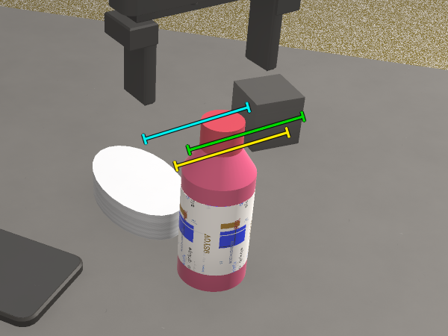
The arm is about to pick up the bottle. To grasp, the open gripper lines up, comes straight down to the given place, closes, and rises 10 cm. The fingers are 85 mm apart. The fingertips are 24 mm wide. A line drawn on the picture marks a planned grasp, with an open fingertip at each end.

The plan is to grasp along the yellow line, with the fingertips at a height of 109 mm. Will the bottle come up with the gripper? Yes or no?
Yes
